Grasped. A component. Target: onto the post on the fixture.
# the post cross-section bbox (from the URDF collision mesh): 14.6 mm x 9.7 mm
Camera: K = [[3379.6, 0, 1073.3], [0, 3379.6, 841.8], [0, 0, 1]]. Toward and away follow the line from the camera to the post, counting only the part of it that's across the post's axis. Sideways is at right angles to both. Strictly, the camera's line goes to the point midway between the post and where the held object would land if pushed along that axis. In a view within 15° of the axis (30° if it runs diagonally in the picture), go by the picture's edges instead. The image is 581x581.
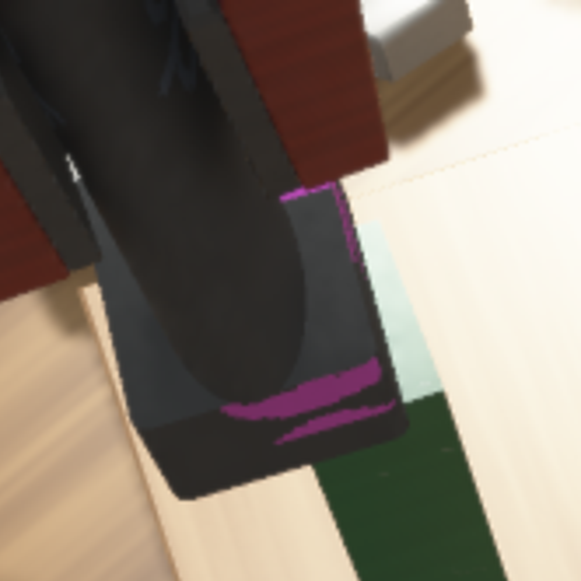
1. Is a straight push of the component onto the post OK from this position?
No. Tilt the component's top 3° to the right, pivoting on its leading end. Twist it 5° anticlockwise, as seen from its top. Shift the component 5.0 mm to the right. Then guide it straight on.

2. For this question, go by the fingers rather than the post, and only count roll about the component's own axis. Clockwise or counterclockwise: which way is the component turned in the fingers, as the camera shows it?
clockwise
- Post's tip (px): (339, 326)
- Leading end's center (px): (262, 344)
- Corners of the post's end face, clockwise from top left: (237, 265), (378, 218), (444, 389), (300, 438)
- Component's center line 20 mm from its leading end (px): (168, 156)
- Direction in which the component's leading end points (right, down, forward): [0.06, 0.43, 0.90]

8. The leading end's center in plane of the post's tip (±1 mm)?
Yes
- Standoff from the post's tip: 0.6 mm
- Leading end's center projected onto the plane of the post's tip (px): (265, 349)
